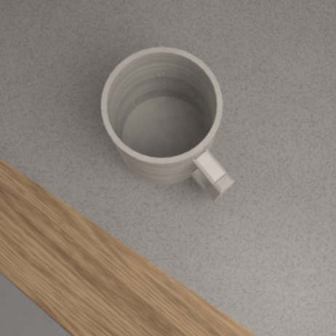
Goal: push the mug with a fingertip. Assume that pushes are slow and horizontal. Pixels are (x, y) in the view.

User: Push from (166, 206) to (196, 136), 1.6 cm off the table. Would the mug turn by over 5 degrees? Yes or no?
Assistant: Yes
